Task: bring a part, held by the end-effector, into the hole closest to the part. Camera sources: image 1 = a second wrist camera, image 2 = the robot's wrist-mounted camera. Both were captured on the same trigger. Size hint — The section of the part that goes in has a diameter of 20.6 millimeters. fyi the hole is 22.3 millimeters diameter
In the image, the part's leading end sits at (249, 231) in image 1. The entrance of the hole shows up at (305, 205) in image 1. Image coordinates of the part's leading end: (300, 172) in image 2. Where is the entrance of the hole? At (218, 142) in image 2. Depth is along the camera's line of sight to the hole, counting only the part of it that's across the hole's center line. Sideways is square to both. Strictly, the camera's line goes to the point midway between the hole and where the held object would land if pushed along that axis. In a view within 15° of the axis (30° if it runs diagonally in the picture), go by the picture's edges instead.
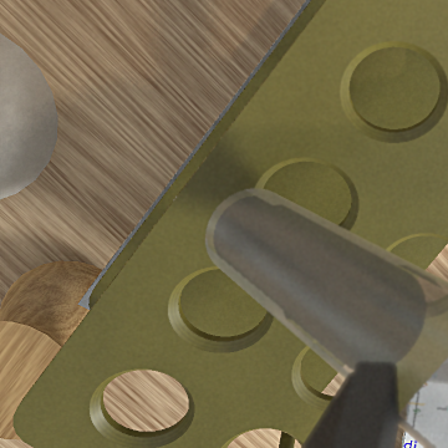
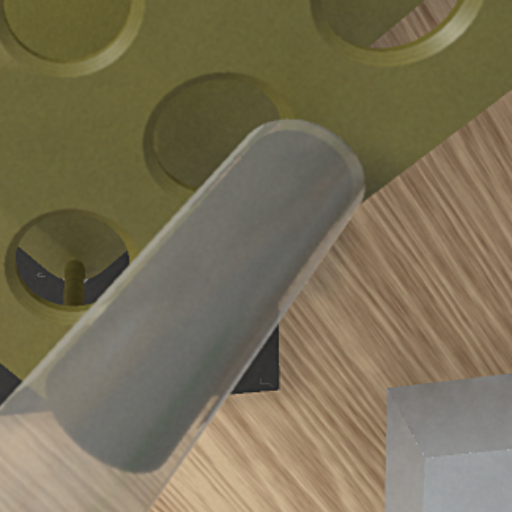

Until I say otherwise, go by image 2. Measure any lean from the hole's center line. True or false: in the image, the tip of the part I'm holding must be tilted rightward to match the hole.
False
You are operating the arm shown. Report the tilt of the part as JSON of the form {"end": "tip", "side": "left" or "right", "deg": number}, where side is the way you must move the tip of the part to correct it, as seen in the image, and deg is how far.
{"end": "tip", "side": "left", "deg": 32}
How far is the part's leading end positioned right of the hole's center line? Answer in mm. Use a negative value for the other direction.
10
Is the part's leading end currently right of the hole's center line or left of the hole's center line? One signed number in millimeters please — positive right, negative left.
10
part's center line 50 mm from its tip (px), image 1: (343, 294)
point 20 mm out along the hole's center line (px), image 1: (296, 247)
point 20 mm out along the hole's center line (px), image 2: (234, 190)
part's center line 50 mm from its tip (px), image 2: (158, 350)
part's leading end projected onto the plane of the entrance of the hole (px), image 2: (288, 146)
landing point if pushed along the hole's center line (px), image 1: (257, 208)
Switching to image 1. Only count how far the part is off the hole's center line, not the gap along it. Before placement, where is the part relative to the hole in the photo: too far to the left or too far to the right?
It's too far to the left.
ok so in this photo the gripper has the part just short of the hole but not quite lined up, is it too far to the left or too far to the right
too far to the left
